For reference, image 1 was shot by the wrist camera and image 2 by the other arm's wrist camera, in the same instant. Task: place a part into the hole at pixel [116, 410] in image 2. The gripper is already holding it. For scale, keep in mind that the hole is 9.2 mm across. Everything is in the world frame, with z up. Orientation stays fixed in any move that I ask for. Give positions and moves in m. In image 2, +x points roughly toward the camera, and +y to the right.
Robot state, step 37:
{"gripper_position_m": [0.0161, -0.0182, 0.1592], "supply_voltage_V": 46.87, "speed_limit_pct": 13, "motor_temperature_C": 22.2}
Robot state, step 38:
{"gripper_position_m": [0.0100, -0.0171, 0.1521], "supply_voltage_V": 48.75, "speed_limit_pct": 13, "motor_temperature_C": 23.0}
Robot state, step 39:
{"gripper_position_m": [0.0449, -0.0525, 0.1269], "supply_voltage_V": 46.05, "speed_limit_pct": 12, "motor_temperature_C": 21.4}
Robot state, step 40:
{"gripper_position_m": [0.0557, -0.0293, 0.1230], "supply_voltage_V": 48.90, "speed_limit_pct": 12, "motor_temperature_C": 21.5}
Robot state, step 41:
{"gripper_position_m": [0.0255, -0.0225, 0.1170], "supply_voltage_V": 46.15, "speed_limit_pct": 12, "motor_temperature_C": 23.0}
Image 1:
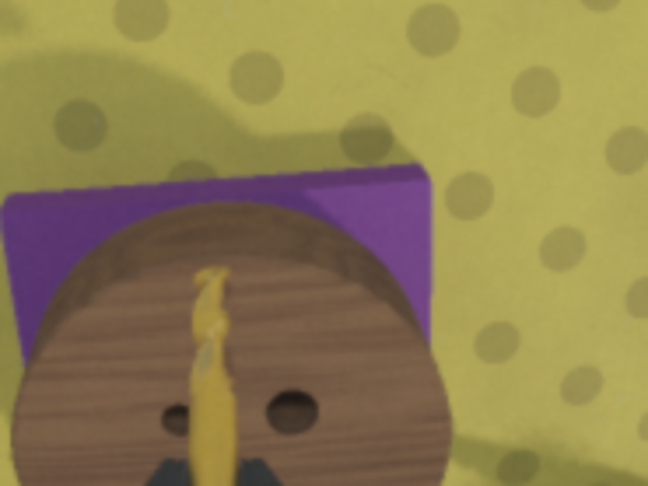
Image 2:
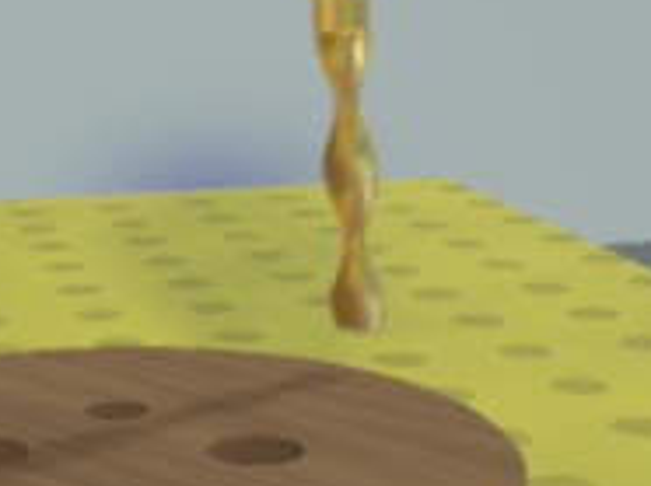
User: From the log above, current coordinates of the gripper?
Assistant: [0.0255, -0.0225, 0.1170]
